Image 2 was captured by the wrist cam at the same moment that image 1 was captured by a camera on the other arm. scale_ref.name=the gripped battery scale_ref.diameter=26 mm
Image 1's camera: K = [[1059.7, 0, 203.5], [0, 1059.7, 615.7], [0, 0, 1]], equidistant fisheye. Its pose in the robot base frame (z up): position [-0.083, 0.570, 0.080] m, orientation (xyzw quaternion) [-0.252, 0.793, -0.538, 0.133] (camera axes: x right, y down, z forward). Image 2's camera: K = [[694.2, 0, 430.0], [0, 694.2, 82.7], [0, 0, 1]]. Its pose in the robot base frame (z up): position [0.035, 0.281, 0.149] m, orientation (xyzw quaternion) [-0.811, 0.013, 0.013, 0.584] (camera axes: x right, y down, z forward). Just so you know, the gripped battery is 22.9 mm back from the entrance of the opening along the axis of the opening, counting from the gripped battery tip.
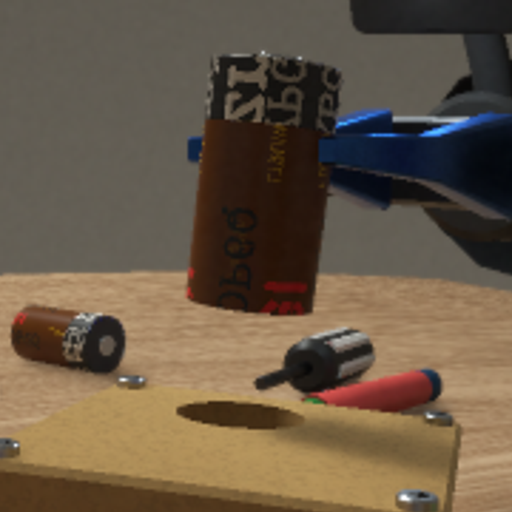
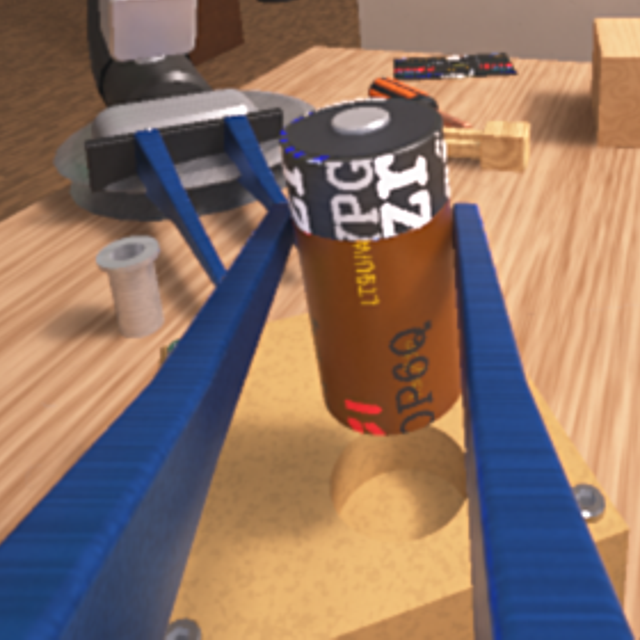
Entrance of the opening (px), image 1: [240, 414]
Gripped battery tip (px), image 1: [249, 305]
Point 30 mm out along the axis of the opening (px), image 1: [250, 270]
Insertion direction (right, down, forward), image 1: [-0.06, 0.92, 0.39]
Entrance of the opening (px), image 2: [400, 476]
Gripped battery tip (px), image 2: [394, 380]
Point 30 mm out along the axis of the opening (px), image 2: [392, 346]
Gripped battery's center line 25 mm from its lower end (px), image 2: [378, 261]
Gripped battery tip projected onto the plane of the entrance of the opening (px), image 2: [400, 477]
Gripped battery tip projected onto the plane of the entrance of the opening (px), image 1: [241, 414]

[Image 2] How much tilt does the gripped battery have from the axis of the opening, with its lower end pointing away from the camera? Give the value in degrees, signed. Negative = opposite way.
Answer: 0

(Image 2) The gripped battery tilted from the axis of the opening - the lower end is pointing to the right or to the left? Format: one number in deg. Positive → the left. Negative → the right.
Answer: -3

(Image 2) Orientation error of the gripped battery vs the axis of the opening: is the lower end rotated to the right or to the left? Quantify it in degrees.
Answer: 3° right
